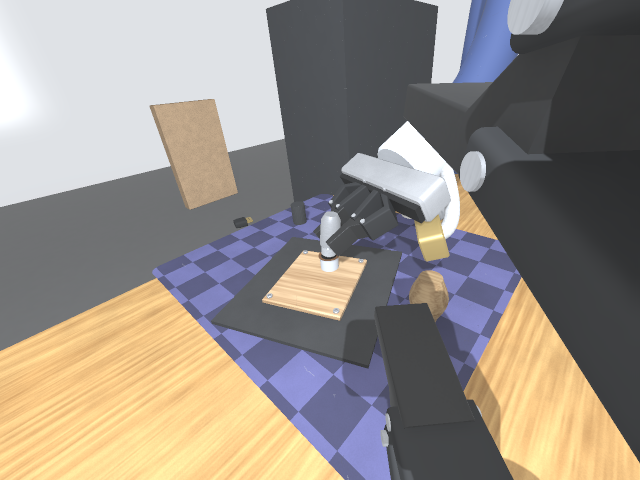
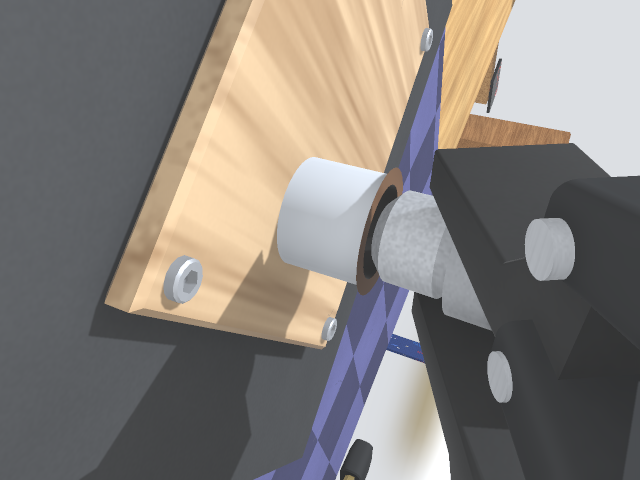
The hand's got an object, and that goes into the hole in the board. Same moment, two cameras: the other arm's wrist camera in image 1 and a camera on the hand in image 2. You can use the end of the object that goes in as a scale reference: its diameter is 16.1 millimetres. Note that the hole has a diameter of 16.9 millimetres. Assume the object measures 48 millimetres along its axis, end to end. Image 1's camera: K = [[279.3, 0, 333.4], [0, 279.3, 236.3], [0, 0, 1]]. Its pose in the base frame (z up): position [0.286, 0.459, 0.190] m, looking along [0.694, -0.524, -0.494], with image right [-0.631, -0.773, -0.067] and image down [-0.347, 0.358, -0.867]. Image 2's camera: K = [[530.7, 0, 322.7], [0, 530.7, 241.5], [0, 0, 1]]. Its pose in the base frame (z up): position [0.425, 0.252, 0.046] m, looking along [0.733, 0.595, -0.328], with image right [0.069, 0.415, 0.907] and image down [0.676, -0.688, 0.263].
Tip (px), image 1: (328, 254)
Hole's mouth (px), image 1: (328, 255)
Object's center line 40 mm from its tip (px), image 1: (330, 221)
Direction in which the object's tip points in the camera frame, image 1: [-0.07, 0.86, 0.50]
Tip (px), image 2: (386, 233)
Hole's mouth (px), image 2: (381, 232)
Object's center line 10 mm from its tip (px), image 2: (441, 248)
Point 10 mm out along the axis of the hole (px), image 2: (437, 247)
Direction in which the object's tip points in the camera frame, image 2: [-0.85, -0.27, 0.45]
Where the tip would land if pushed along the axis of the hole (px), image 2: (381, 231)
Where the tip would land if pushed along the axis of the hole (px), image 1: (328, 255)

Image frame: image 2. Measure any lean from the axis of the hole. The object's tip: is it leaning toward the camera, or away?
away

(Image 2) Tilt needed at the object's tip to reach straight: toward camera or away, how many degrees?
Toward, 7.6°

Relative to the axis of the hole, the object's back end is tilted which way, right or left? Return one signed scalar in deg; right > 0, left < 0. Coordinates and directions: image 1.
7.6

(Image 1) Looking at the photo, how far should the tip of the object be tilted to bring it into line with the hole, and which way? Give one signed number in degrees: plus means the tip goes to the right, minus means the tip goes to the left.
7.6°

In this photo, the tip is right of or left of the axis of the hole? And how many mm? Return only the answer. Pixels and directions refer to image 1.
Left, 0.2 mm
